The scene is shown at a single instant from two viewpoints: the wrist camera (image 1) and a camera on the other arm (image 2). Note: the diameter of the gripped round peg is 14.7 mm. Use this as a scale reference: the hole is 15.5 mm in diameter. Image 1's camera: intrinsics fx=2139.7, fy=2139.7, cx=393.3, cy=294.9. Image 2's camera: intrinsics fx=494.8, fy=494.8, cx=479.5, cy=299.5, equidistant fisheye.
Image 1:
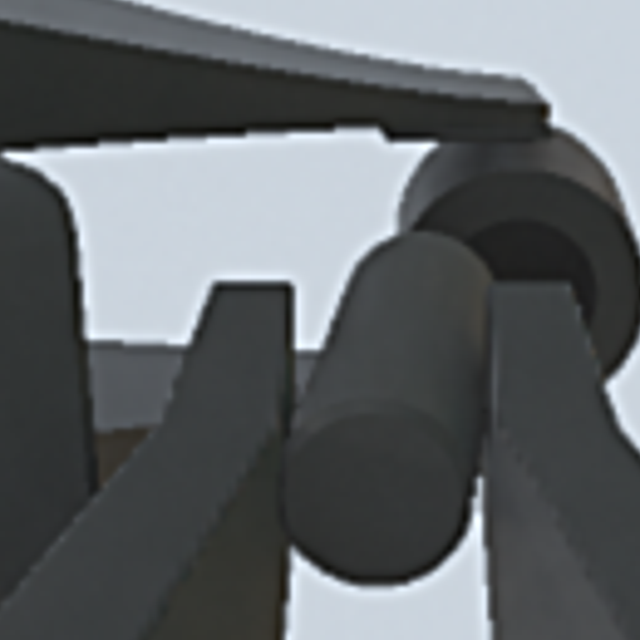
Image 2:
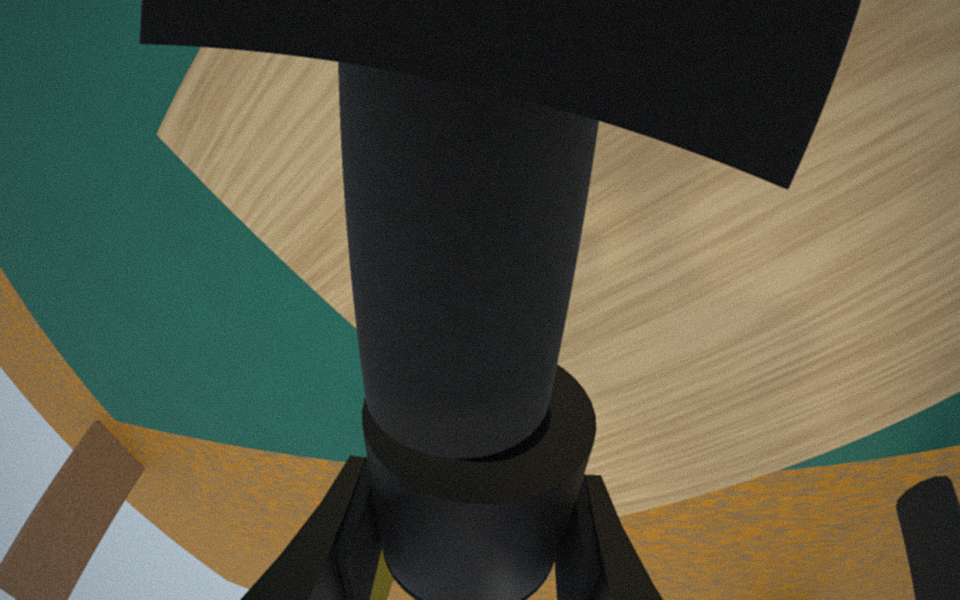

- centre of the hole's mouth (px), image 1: (519, 295)
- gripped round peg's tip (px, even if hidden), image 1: (421, 304)
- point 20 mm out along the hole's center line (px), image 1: (527, 354)
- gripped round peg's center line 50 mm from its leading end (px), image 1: (373, 494)
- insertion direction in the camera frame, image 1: [0.02, -0.27, 0.96]
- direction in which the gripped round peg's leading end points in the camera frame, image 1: [0.08, -0.27, 0.96]
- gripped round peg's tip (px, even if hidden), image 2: (457, 393)
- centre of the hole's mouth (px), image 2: (480, 408)
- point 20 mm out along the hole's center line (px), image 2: (493, 237)
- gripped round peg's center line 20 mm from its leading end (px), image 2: (467, 145)
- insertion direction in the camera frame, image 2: [-0.06, 0.86, 0.51]
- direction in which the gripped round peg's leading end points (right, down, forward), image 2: [-0.06, 0.83, 0.56]
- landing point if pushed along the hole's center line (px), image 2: (454, 475)
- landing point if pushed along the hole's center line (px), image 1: (421, 276)

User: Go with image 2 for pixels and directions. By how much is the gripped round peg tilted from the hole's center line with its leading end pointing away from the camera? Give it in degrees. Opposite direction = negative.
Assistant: 3.4

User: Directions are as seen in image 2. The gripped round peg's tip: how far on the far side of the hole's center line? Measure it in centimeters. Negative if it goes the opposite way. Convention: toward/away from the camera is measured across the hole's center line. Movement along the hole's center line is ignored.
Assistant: -0.96

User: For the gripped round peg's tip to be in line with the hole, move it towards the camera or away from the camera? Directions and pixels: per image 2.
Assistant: away
